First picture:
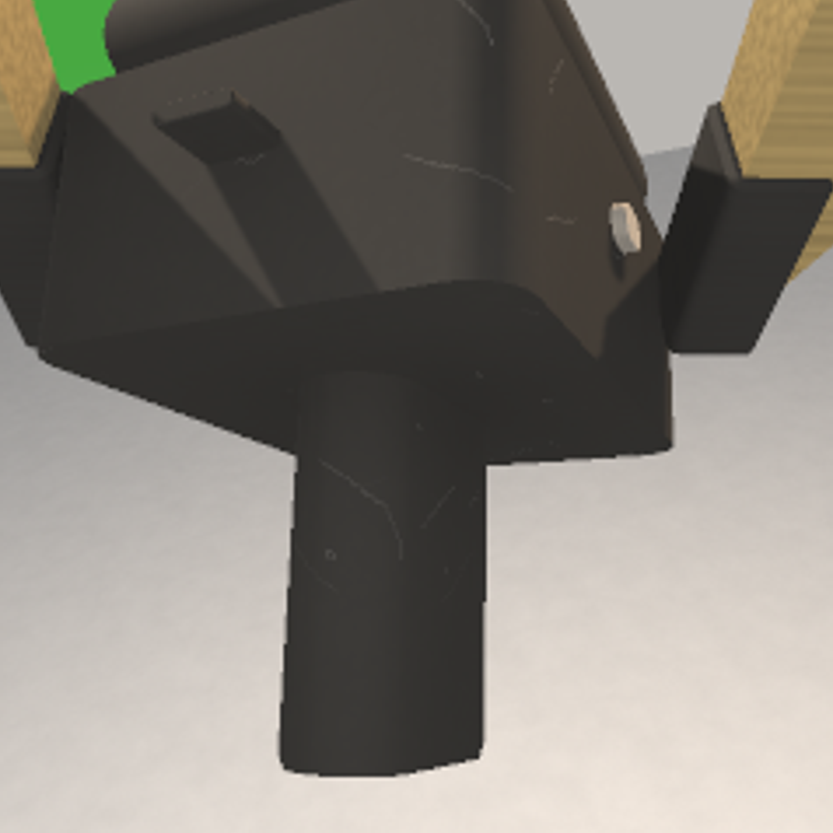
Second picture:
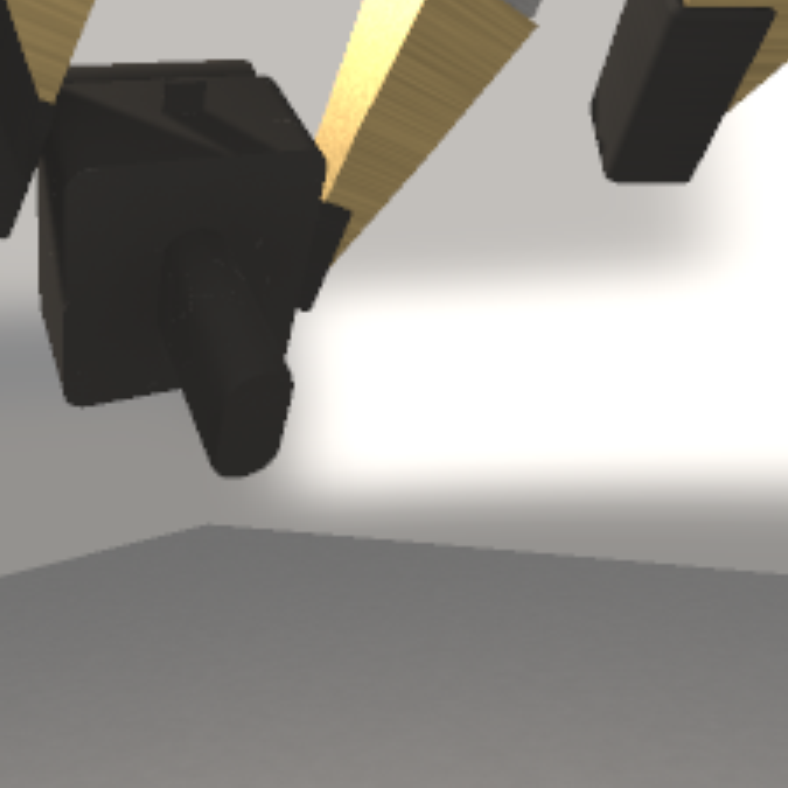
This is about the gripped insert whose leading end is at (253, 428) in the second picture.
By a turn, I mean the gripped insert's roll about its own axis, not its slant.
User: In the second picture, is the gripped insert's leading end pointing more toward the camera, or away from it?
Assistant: Toward

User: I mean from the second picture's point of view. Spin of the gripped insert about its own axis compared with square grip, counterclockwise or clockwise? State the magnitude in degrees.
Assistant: Counterclockwise, 27°

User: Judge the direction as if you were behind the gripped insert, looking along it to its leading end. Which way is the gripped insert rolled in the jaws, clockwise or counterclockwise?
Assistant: Clockwise
